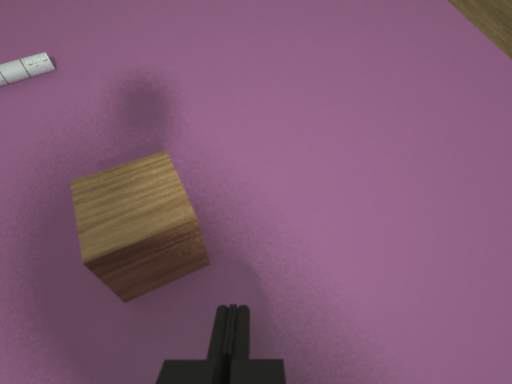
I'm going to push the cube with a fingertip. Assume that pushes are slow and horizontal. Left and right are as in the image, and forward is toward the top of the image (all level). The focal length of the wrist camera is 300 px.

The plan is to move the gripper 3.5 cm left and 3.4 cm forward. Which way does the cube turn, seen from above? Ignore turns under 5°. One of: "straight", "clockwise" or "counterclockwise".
straight

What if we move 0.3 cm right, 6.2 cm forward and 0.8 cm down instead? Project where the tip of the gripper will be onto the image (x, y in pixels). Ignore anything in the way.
(244, 215)

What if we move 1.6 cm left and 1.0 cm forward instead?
(200, 301)

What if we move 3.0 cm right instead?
(302, 324)

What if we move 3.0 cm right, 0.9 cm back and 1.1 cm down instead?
(302, 352)

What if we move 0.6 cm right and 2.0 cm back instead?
(246, 377)
